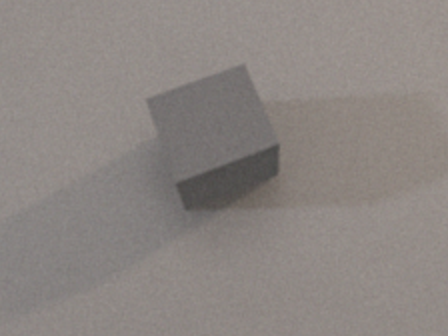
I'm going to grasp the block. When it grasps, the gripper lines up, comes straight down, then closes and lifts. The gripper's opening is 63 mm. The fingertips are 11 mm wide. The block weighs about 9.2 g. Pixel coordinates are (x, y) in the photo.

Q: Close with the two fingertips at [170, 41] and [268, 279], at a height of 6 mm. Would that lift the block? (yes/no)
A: yes
